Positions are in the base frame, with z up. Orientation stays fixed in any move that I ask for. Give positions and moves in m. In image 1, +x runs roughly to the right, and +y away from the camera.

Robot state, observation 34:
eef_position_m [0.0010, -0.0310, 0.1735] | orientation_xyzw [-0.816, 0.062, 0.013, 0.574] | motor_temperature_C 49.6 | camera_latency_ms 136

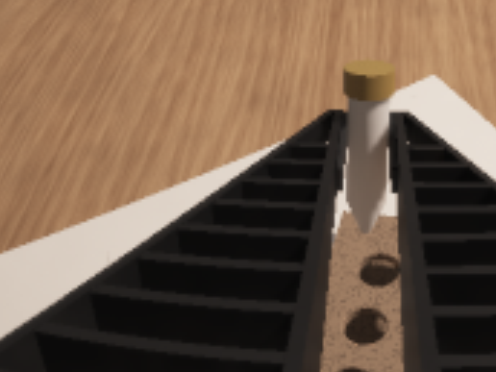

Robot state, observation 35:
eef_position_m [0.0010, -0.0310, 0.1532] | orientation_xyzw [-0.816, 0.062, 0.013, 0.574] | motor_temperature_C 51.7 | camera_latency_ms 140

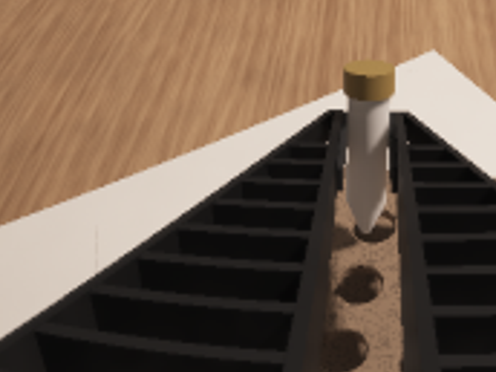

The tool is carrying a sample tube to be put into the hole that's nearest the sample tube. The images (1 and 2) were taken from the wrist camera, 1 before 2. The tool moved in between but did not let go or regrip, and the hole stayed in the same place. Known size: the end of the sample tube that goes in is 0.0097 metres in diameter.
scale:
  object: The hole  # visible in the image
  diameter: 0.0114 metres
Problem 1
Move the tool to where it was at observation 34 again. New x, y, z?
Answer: [0.0010, -0.0310, 0.1735]
